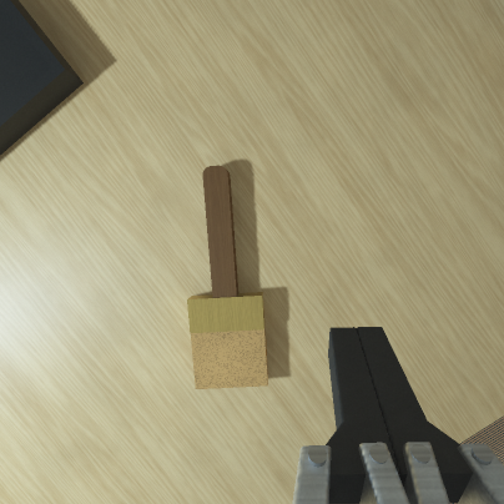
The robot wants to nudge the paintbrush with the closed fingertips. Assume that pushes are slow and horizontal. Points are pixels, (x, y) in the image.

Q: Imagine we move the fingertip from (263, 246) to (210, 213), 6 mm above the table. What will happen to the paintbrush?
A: It slides, and turns counterclockwise by about 15° (seen from above).

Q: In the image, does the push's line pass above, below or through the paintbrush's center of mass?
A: Above it

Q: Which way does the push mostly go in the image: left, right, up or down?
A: left
